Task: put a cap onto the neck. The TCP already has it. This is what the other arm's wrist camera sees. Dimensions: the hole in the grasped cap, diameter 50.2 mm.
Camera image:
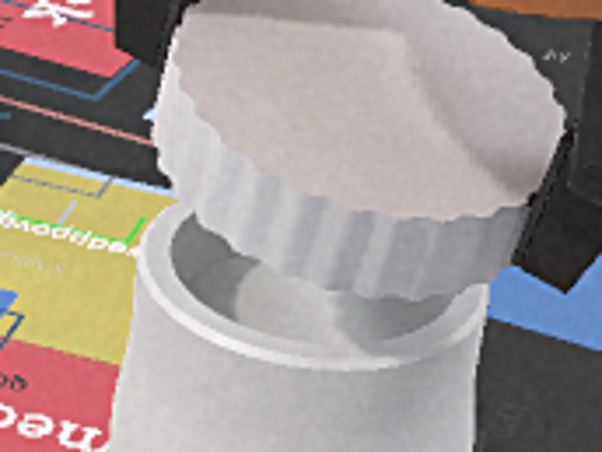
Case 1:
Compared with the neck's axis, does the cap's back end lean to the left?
no
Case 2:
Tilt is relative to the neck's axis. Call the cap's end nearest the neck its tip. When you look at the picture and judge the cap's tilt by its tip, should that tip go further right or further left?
The tip should go further right.
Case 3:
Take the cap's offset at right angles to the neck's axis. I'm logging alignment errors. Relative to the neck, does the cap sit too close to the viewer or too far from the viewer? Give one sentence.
It sits too close to the viewer.
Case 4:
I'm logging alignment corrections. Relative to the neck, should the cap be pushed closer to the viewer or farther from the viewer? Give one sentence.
It should be pushed farther from the viewer.
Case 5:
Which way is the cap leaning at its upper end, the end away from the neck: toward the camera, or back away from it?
Toward the camera
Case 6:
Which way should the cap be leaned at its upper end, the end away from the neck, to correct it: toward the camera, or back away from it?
Back away from it
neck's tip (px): [314, 261]
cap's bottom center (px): [346, 163]
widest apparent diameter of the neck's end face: 339 px
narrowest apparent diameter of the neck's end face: 179 px
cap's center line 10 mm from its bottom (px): [365, 105]
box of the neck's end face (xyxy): [145, 176, 482, 359]
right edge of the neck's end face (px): [482, 284]
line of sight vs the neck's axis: 58°
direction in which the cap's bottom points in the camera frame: [-0.22, 0.77, 0.60]
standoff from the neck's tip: 18 mm
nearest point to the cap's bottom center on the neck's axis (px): [329, 151]
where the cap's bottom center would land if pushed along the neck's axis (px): [331, 273]
